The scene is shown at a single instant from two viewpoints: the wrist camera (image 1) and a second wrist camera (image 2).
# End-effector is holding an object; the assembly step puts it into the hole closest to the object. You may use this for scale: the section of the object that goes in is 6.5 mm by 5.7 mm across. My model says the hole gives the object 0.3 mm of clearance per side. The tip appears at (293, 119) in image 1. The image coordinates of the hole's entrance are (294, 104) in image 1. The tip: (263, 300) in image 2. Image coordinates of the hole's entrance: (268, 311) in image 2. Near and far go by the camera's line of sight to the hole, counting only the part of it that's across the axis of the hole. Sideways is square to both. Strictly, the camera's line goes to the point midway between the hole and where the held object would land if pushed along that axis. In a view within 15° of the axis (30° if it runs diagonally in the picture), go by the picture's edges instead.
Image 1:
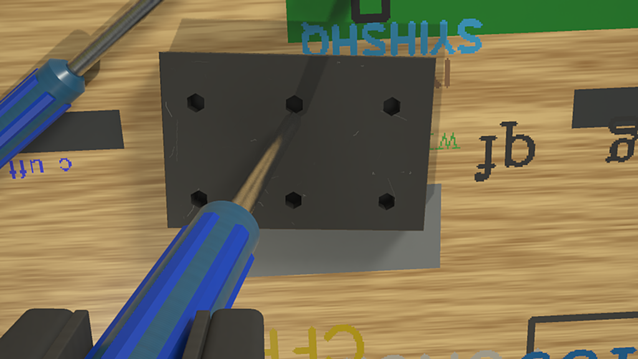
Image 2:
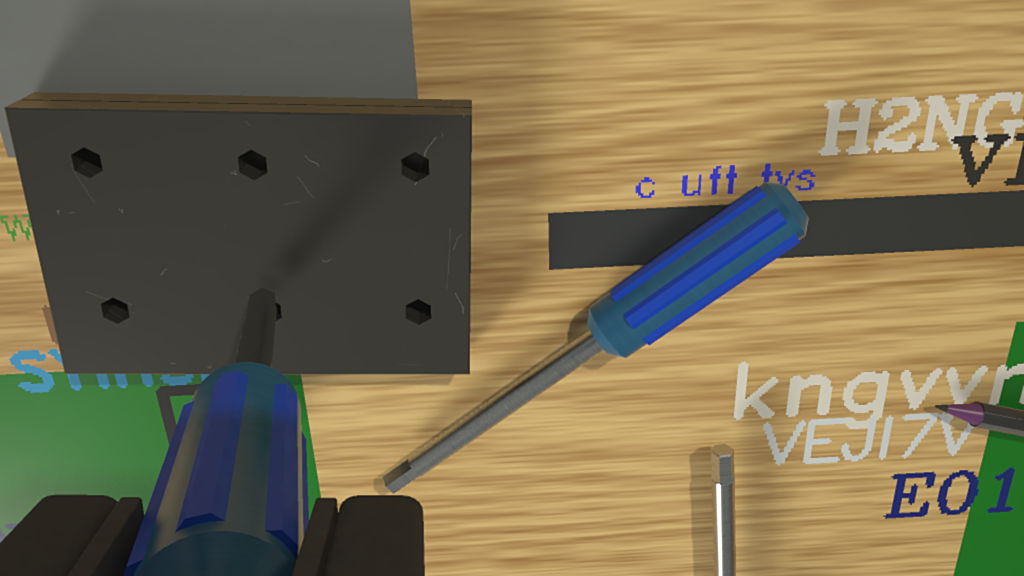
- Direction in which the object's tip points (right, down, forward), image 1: [0.17, -0.45, 0.88]
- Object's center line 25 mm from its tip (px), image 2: (259, 327)
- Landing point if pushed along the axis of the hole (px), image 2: (266, 292)
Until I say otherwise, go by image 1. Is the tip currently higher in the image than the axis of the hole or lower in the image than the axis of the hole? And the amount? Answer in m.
0.005 m lower
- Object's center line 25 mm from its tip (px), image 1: (277, 146)
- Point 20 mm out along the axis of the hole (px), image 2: (249, 352)
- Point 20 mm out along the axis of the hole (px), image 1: (293, 111)
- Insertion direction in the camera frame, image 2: [-0.04, -0.43, 0.90]
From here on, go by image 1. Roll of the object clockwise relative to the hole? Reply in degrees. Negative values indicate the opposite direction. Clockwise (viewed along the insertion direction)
0
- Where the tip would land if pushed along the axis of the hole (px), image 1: (293, 118)
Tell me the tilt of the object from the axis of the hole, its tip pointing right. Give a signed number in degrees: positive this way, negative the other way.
11
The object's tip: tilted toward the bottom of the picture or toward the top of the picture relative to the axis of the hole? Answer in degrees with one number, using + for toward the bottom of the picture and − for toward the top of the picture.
-13
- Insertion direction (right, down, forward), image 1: [-0.02, -0.25, 0.97]
